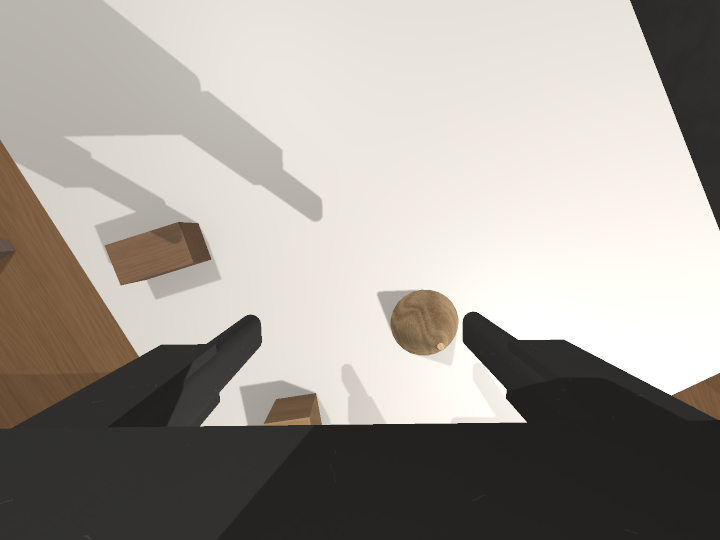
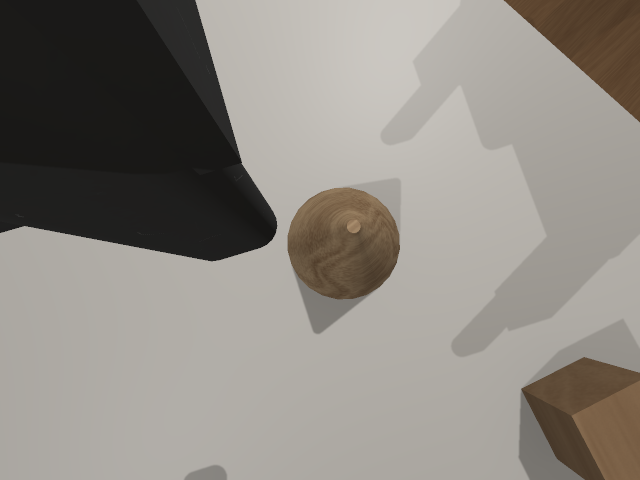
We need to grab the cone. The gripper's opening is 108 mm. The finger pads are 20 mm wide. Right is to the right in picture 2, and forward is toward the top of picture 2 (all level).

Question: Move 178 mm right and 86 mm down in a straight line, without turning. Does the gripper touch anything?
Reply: No
